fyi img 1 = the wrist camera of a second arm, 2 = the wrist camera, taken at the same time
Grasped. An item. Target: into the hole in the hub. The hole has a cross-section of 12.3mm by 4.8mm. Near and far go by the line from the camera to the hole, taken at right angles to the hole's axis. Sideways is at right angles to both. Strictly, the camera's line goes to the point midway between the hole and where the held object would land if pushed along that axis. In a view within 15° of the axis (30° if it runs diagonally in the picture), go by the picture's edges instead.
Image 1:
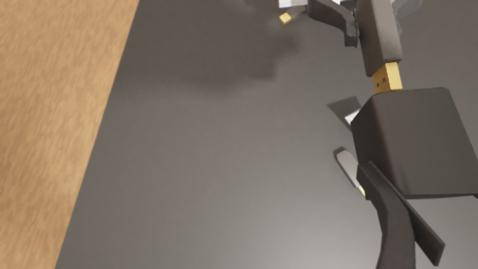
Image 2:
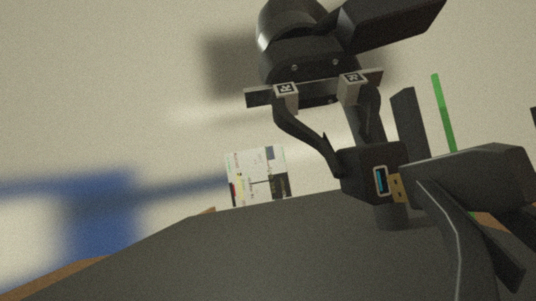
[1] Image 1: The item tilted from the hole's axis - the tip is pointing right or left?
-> left
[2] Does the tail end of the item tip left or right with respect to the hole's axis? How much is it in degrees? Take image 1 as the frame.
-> 4° right
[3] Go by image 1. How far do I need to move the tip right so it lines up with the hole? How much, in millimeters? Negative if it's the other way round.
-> 1.2
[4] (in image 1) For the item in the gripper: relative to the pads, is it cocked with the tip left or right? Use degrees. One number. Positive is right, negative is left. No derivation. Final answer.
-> 12
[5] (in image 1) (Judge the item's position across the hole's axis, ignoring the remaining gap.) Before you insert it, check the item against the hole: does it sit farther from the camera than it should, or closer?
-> Farther
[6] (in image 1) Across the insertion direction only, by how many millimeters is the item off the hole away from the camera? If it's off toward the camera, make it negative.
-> +1.8 mm
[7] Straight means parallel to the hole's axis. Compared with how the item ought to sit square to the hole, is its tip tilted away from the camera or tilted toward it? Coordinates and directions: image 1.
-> Away from the camera
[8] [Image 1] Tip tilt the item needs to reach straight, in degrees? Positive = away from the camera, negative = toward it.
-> -11°
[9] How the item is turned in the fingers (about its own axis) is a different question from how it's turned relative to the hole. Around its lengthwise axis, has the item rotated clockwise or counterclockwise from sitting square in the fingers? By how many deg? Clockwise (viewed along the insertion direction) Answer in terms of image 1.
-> 11° counterclockwise
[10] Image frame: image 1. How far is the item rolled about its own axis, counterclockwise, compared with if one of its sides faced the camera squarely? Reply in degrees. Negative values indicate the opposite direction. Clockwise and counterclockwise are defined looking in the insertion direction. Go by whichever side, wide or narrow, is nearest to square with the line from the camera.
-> 30
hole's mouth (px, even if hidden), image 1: (397, 110)
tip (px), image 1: (388, 94)
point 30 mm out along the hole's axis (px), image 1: (379, 52)
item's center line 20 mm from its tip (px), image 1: (380, 52)
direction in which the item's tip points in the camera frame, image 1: [0.08, 0.98, -0.18]
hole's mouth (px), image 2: (382, 180)
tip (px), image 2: (394, 187)
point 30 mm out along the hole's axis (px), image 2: (428, 190)
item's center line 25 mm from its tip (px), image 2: (437, 183)
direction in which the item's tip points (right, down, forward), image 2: [-0.09, 0.23, 0.97]
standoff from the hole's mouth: 9.1 mm
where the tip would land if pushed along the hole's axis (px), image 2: (383, 185)
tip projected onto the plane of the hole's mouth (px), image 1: (394, 113)
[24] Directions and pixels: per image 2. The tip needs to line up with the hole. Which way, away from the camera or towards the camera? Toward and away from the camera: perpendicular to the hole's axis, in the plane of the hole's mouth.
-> towards
